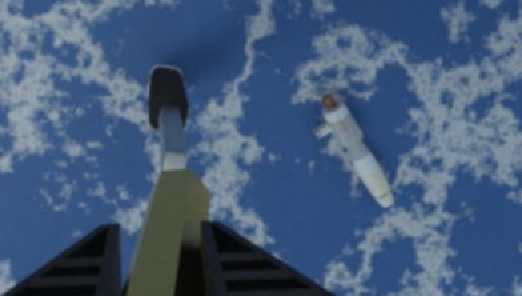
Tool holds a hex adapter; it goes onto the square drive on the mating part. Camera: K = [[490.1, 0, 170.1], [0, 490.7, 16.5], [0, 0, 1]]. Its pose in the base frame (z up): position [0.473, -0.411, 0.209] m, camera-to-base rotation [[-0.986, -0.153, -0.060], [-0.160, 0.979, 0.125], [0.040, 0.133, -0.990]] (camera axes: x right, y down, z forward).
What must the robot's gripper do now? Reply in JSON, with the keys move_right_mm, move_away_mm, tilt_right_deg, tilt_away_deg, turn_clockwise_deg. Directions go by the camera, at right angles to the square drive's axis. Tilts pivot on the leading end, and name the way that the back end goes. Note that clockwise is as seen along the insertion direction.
{"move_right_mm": -0.5, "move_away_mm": -1.4, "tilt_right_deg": 8, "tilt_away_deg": 2, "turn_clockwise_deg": -13}
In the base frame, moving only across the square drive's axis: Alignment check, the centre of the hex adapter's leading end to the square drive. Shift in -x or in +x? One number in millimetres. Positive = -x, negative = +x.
-0.9
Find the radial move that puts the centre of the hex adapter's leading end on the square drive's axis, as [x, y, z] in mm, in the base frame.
[0.9, -1.2, 0.0]
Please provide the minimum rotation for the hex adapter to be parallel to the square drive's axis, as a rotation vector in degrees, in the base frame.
[0, -8, 0]
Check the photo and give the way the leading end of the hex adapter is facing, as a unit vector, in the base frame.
[-0.14, -0.01, -0.99]
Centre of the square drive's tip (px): [174, 165]
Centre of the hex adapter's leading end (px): [179, 194]
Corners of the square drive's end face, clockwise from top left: [166, 154], [186, 157], [183, 176], [162, 173]
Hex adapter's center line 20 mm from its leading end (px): [171, 241]
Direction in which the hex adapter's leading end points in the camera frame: [0.10, -0.12, 0.99]
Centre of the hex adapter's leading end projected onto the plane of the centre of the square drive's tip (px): [177, 170]
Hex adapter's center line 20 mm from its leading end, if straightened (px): [185, 243]
